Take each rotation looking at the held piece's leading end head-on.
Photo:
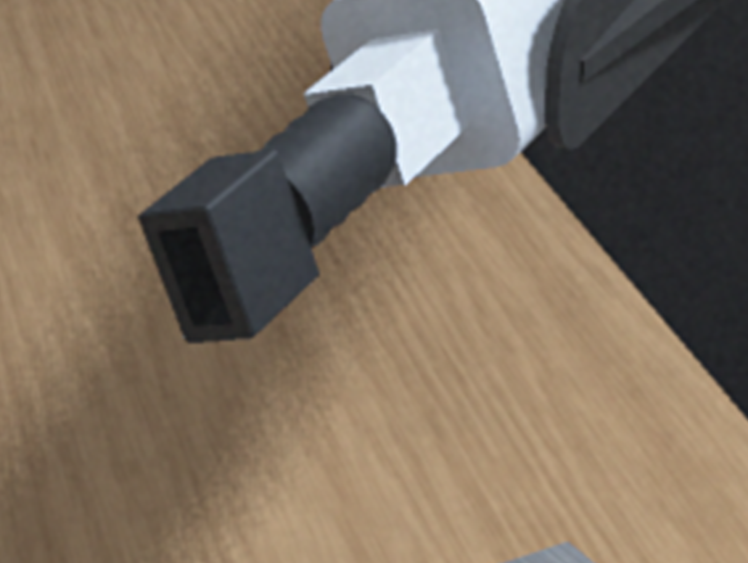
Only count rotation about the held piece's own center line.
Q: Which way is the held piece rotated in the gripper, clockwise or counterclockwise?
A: counterclockwise

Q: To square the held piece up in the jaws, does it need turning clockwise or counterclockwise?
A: clockwise
